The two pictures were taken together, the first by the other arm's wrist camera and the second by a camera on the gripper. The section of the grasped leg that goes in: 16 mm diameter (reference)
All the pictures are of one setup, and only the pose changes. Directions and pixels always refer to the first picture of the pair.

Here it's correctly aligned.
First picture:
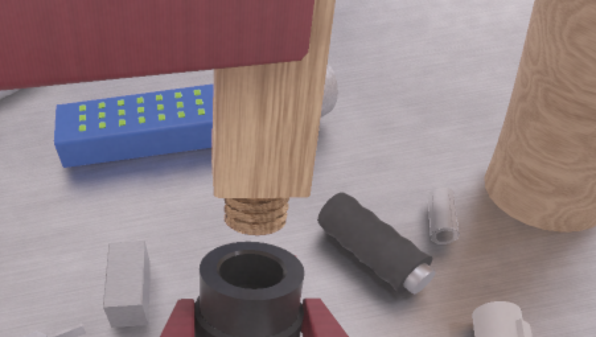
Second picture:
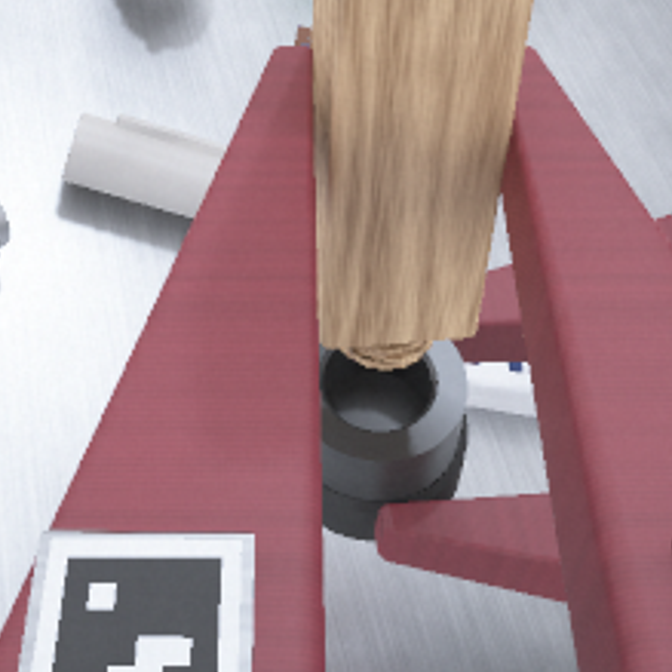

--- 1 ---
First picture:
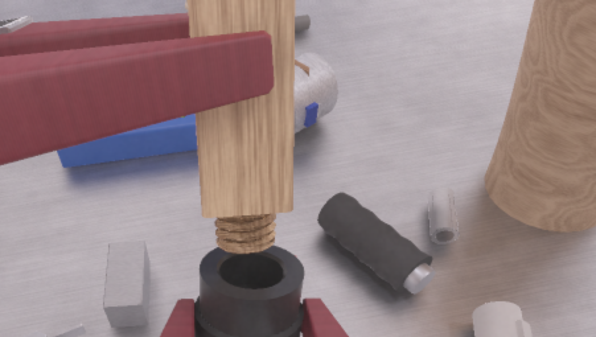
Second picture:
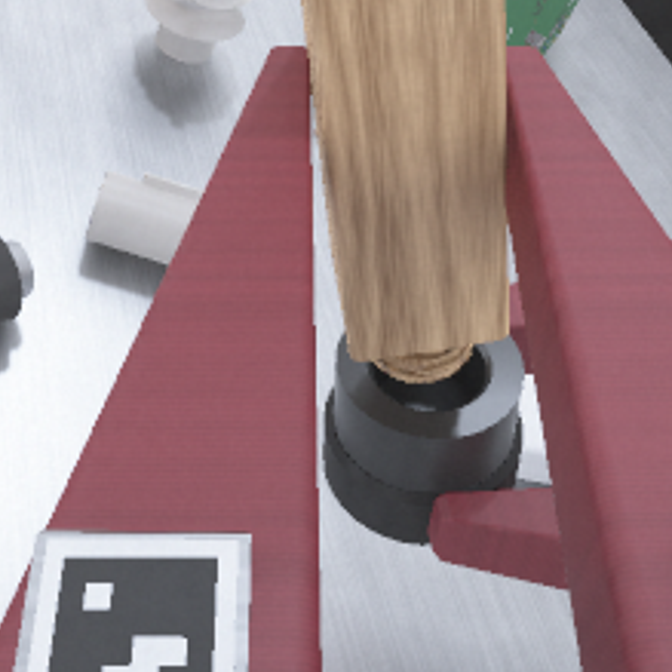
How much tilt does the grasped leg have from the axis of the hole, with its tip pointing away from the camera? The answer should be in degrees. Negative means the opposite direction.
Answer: -7
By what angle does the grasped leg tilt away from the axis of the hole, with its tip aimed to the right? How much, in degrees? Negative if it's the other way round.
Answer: +5

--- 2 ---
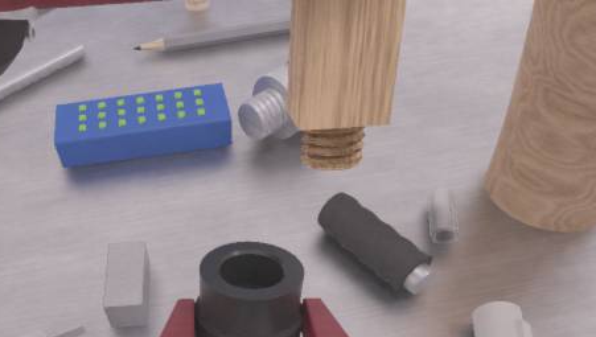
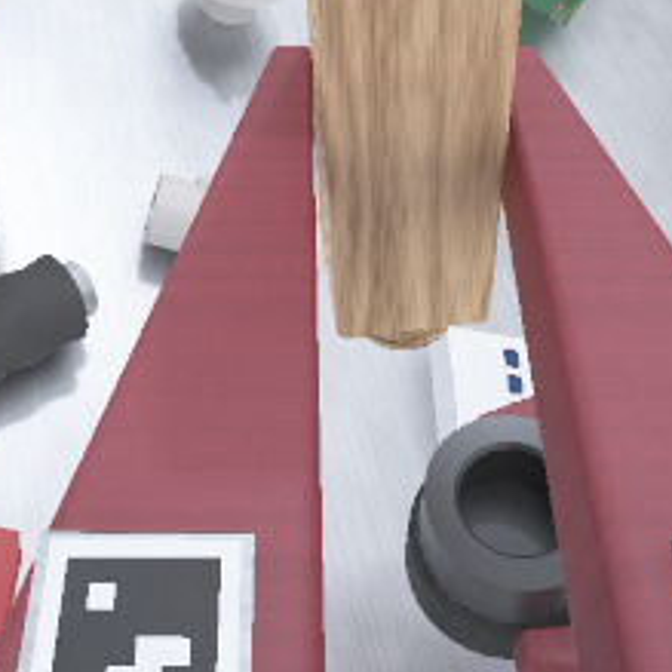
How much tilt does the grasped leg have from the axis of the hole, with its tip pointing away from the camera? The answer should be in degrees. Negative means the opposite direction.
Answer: -3
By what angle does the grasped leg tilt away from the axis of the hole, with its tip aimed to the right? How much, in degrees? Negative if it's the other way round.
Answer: +4
